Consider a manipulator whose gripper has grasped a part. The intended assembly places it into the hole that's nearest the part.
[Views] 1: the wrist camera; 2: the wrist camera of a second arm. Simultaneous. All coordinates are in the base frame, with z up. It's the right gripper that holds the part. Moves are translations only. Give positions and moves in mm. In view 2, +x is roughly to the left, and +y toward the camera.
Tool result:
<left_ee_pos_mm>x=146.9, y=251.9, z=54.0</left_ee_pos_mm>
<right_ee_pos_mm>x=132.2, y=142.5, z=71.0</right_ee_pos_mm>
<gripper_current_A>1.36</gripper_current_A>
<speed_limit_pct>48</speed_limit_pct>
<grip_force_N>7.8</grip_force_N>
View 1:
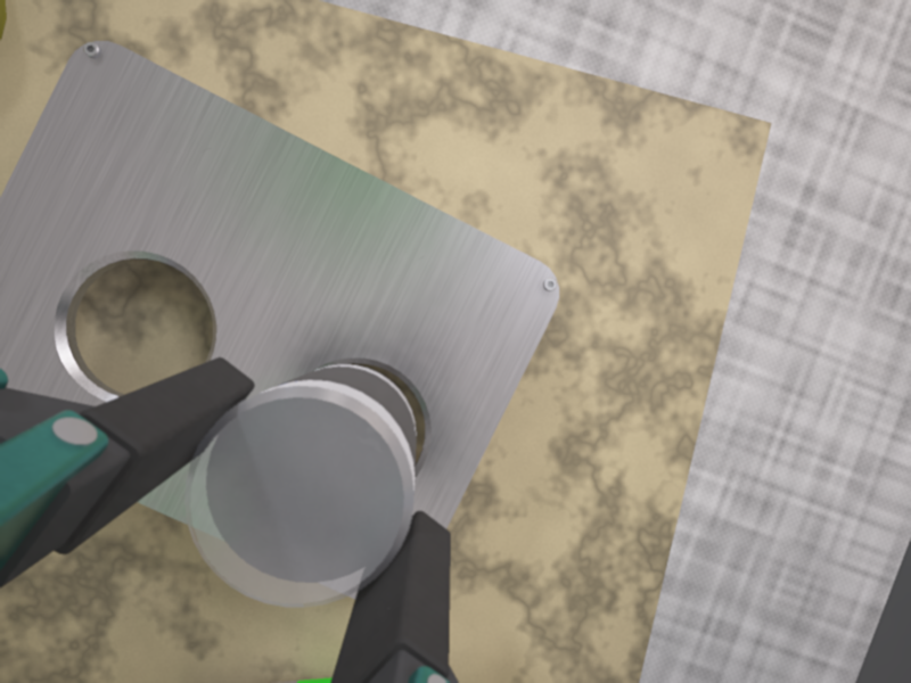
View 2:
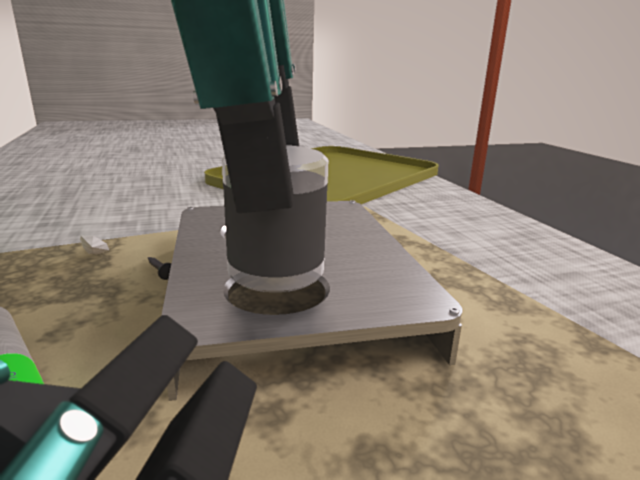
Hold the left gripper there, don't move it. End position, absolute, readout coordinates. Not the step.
x=146.9, y=251.9, z=54.0
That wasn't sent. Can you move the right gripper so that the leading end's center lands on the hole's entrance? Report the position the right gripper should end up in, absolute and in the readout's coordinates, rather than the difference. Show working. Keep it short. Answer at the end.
Now at x=132.2, y=142.5, z=71.0
Move by x=-0.5, y=2.5, z=-7.1
x: 132.2 - 0.5 = 131.7
y: 142.5 + 2.5 = 145.0
z: 71.0 - 7.1 = 63.9
Answer: x=131.7, y=145.0, z=63.9
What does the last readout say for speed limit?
48%
